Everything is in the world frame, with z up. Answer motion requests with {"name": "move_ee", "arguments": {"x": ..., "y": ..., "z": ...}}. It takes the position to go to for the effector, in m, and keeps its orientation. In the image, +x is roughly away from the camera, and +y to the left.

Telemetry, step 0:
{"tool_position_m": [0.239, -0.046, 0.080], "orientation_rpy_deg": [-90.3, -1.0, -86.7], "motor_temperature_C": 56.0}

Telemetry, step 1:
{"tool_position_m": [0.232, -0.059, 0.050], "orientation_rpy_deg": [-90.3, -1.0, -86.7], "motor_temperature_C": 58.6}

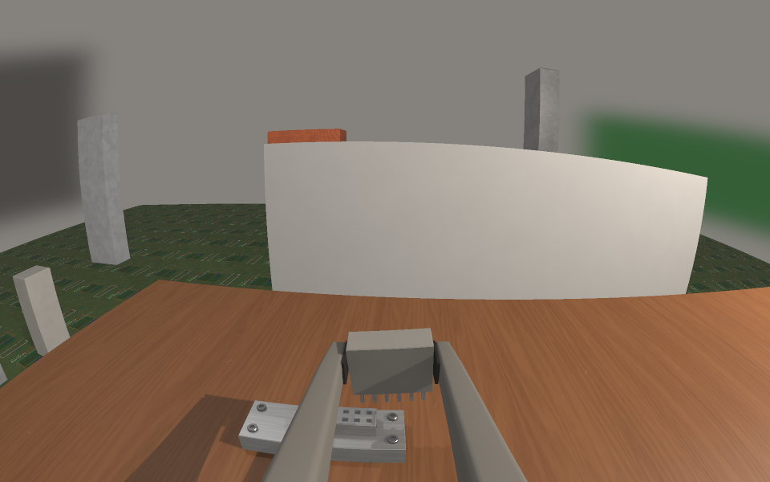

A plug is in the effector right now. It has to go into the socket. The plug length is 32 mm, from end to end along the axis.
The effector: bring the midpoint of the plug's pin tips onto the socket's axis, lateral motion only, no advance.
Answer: {"name": "move_ee", "arguments": {"x": 0.229, "y": -0.036, "z": 0.050}}
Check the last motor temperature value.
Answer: 58.6 C
